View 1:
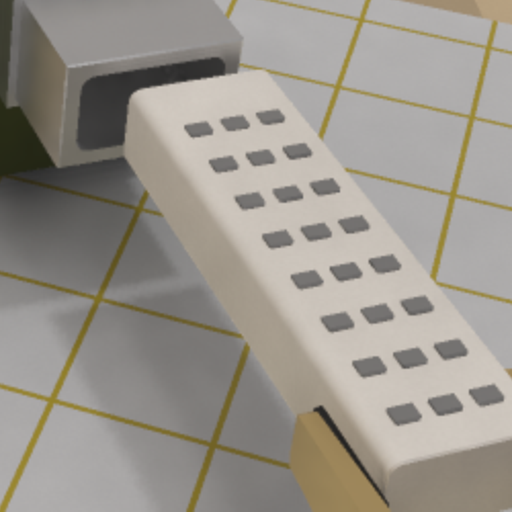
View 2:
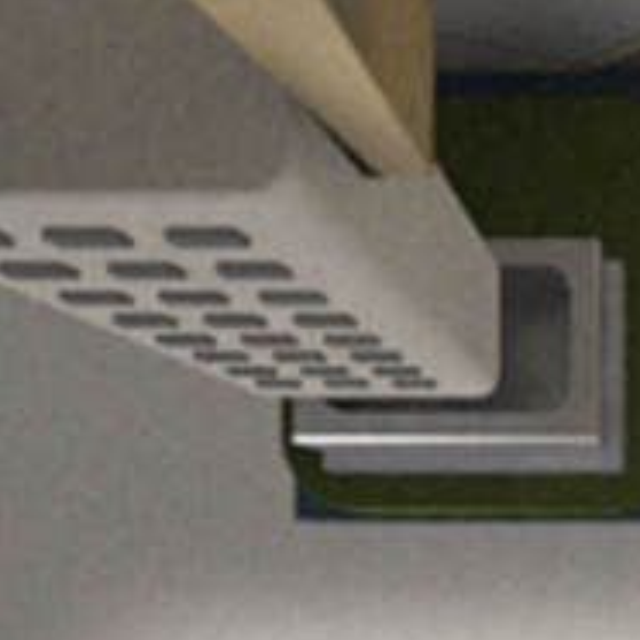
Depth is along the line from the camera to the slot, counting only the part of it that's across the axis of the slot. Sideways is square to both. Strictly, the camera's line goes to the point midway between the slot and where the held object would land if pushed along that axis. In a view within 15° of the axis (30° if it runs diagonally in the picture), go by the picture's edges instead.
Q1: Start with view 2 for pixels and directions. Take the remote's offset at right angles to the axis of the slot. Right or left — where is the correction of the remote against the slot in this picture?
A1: Right

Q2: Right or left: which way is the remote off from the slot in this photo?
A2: It's off to the left.

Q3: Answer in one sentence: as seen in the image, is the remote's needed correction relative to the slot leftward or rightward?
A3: Its needed correction is rightward.

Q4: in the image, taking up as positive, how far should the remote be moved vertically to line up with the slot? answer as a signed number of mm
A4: -1 mm

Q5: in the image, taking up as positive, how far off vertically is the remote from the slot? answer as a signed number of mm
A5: +1 mm
